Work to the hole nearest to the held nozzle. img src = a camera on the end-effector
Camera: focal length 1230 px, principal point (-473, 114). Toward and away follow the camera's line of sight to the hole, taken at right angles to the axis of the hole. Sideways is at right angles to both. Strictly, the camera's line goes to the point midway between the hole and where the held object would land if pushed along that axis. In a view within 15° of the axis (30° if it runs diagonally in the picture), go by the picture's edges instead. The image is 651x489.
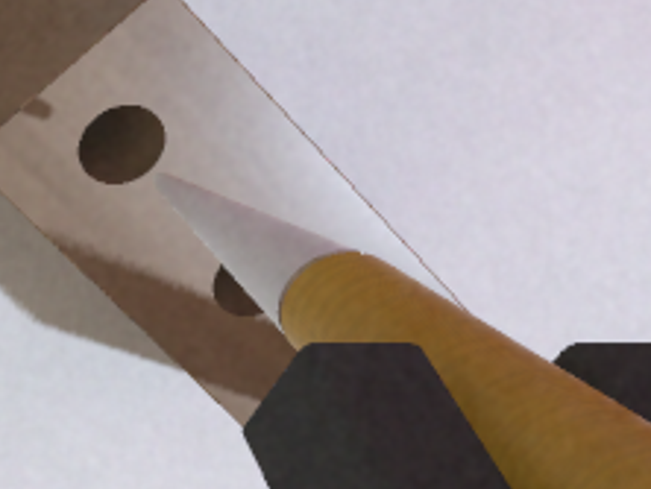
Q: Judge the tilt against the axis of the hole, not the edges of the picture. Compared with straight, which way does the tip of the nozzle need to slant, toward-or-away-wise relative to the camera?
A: Toward the camera
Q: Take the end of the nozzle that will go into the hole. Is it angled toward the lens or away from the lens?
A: Away from the lens
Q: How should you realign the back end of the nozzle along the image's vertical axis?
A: Tilt it down
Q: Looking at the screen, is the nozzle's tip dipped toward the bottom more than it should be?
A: Yes
